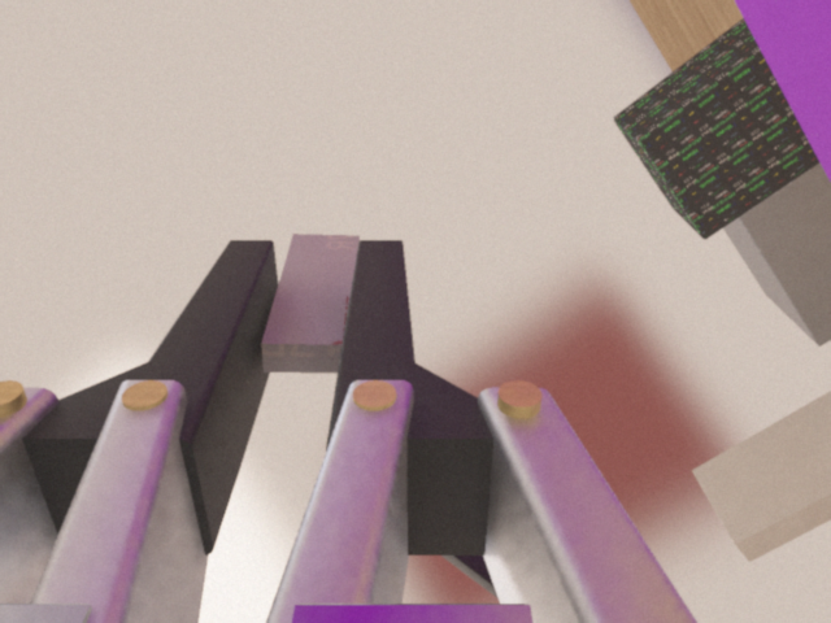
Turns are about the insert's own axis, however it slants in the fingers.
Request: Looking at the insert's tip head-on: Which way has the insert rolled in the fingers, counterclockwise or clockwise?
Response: Counterclockwise
